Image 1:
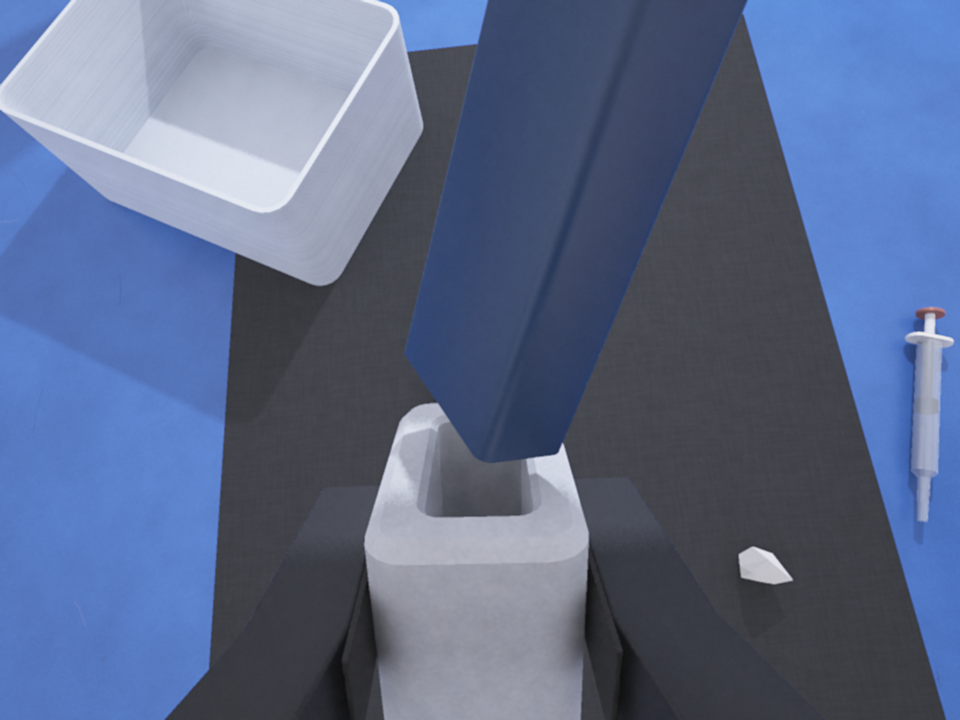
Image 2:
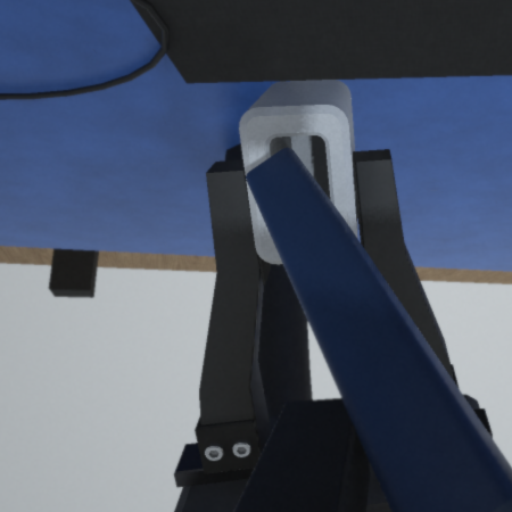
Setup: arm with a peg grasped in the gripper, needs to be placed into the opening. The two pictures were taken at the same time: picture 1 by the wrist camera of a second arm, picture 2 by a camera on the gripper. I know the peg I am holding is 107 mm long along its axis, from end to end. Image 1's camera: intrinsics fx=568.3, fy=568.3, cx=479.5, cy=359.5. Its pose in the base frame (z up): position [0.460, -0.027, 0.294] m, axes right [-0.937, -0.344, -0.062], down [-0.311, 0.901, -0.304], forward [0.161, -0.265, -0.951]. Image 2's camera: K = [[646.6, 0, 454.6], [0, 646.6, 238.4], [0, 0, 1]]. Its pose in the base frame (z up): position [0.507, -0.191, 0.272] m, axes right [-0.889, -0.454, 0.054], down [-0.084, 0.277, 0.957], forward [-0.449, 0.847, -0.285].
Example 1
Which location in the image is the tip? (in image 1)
[476, 397]
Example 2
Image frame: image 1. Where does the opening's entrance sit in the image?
[479, 456]
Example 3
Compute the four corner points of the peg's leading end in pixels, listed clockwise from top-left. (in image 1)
[400, 348], [474, 348], [565, 454], [479, 464]
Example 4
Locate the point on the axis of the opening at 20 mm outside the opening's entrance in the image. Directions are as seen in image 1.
[475, 323]
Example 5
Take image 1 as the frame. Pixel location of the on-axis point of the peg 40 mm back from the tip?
[572, 91]
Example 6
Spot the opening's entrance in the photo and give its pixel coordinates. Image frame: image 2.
[301, 190]
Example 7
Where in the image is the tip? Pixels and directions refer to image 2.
[298, 201]
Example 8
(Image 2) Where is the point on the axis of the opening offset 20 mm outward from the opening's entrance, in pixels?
[294, 214]
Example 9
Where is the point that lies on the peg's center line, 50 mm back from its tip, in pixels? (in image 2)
[360, 310]
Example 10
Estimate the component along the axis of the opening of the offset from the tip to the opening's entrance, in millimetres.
9.4 mm
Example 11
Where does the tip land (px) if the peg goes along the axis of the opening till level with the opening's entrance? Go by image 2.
[301, 190]
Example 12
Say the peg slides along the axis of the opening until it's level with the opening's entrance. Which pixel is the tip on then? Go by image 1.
[478, 456]
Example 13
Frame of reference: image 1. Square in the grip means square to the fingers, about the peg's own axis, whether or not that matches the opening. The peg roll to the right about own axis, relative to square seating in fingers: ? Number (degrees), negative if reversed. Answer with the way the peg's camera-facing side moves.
+25
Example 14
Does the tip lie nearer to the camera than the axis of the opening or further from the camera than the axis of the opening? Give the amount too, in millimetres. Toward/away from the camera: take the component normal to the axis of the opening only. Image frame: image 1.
Nearer, 0.1 mm
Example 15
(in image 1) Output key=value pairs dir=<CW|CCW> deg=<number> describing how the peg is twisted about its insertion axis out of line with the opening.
dir=CCW deg=29
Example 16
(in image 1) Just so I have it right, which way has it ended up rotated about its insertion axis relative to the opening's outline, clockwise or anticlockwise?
Anticlockwise
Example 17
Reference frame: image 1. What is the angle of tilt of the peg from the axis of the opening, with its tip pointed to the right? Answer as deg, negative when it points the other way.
-17
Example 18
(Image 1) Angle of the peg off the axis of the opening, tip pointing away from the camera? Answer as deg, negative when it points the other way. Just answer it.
+9
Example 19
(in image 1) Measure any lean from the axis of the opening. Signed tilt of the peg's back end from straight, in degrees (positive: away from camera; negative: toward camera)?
-9°
